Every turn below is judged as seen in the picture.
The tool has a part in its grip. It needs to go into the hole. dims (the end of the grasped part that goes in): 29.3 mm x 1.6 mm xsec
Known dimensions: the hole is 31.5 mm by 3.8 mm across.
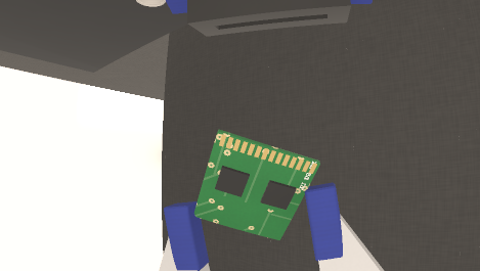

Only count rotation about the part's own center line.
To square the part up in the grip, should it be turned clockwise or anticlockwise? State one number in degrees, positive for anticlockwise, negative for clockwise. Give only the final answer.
-1
